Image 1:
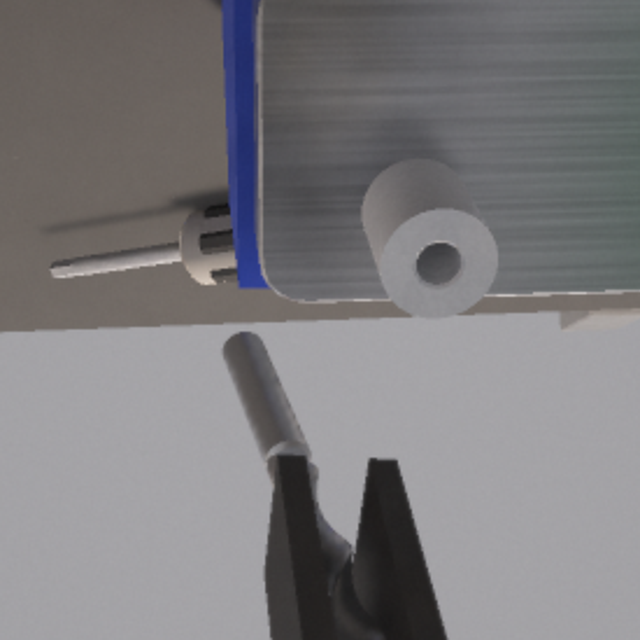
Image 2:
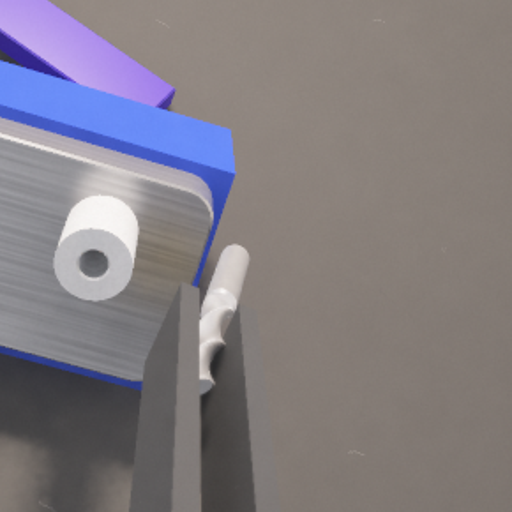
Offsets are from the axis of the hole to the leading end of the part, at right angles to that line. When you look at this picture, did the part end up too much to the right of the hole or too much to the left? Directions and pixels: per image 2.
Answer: right
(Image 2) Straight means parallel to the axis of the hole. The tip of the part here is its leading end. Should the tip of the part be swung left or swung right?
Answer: It should be swung left.
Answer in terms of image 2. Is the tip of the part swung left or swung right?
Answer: It's swung right.
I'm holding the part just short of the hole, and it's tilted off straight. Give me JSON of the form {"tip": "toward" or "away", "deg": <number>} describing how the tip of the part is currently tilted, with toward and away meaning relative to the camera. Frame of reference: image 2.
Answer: {"tip": "away", "deg": 5}
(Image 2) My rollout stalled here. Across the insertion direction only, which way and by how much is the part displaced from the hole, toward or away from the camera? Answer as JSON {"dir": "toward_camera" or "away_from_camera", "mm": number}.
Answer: {"dir": "toward_camera", "mm": 5.0}
